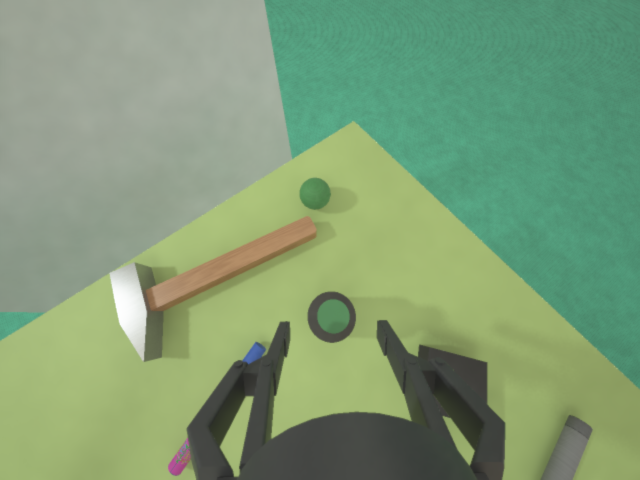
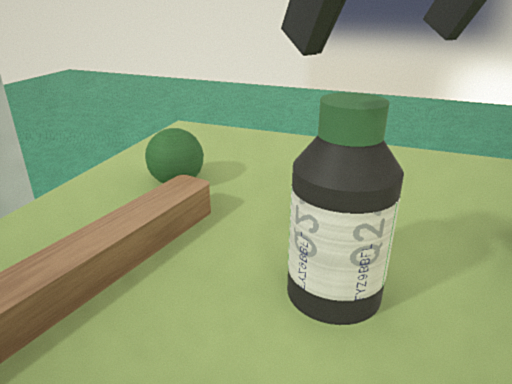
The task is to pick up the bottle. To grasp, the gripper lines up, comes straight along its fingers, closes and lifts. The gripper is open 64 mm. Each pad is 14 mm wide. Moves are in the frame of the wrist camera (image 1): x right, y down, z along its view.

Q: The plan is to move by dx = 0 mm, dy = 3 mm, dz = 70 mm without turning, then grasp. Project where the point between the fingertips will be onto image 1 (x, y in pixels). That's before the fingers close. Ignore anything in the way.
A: [329, 306]

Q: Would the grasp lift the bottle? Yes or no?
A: Yes

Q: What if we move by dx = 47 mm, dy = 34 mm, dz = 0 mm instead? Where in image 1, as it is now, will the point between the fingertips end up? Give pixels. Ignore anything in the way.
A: [396, 376]
